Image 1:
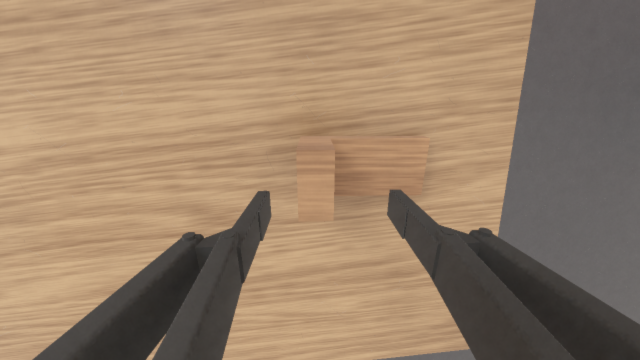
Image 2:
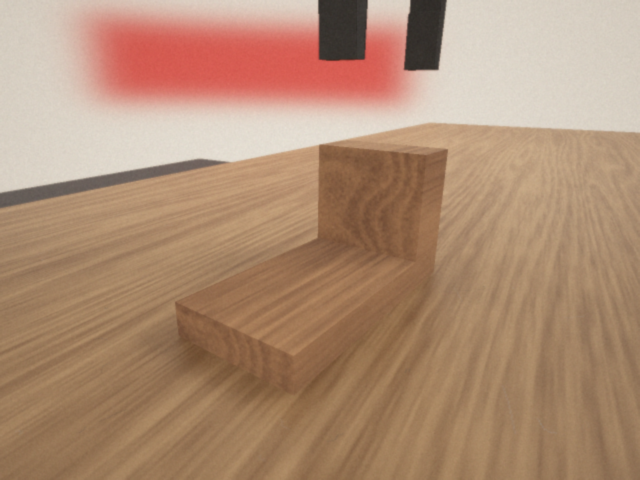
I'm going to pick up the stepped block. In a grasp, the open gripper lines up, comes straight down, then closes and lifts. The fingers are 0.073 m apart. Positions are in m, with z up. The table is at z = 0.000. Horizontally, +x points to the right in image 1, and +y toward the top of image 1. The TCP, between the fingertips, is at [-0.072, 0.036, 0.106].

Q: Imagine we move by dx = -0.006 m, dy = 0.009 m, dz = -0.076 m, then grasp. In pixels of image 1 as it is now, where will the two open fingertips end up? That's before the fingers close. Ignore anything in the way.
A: [277, 159] and [357, 158]

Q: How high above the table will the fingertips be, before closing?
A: 0.030 m

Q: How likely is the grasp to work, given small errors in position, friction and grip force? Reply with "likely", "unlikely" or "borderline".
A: likely

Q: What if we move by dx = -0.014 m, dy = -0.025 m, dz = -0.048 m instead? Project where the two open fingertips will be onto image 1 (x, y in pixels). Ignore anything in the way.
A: [265, 206] and [351, 205]

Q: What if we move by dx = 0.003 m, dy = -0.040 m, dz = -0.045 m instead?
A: [285, 223] and [370, 222]

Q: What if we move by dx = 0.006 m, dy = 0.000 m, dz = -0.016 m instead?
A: [283, 193] and [389, 192]

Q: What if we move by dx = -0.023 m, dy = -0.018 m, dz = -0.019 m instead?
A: [243, 215] and [345, 214]
